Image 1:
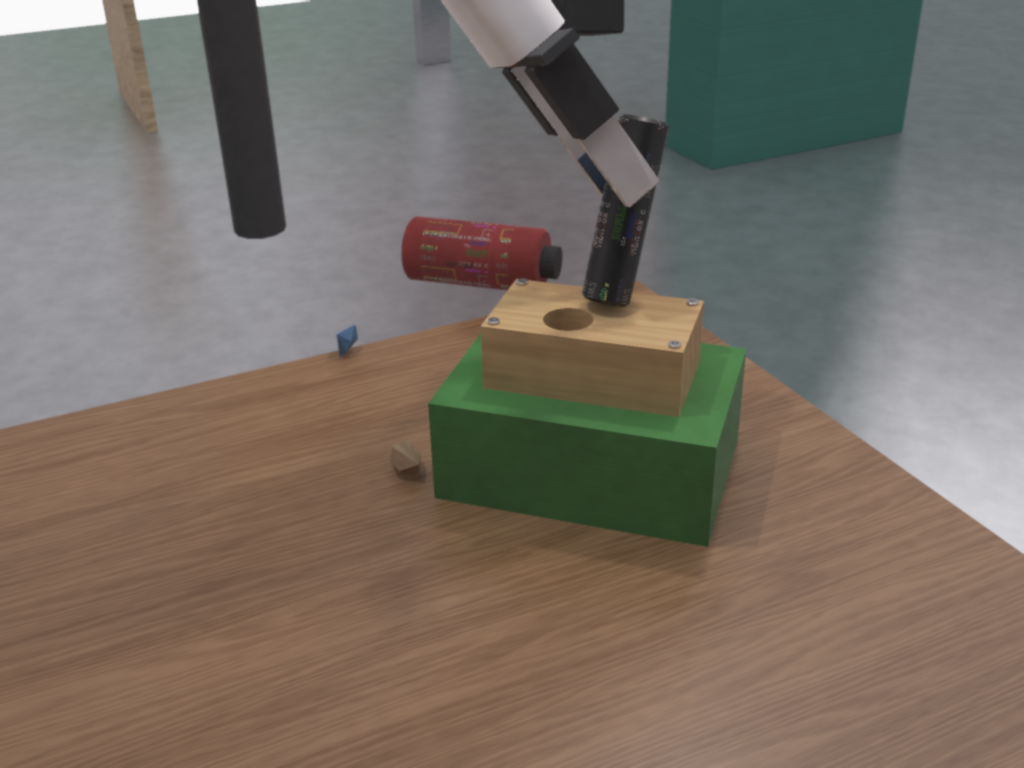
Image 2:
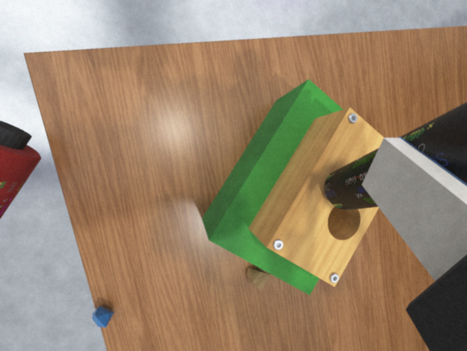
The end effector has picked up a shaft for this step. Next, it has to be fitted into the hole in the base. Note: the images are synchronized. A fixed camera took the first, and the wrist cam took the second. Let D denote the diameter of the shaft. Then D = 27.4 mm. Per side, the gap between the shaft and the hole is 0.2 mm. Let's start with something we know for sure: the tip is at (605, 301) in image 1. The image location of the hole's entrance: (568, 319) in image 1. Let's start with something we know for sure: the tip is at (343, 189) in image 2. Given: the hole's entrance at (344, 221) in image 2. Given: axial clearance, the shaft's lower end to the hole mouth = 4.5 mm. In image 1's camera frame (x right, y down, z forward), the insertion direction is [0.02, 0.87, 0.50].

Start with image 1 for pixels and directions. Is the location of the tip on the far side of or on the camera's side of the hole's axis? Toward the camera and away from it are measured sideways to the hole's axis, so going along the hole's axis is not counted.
Far side
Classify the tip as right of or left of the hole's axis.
Right
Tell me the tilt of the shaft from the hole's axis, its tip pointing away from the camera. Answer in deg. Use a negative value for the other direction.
-19
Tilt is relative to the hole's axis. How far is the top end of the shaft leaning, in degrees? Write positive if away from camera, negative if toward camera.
+19°
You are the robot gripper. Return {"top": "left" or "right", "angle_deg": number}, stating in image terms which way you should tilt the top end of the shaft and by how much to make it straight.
{"top": "left", "angle_deg": 11}
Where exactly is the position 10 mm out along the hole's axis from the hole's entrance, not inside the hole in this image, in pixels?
(568, 302)
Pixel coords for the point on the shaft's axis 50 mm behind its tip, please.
(624, 212)
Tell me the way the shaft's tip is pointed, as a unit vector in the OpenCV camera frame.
[-0.20, 0.96, 0.20]
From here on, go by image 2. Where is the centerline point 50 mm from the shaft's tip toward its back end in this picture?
(400, 172)
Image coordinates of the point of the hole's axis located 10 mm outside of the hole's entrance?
(355, 225)
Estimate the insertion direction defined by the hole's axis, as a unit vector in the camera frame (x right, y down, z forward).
[-0.24, -0.07, 0.97]
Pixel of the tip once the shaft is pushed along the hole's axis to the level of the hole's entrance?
(338, 188)
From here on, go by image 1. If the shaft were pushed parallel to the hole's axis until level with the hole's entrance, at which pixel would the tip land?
(604, 309)
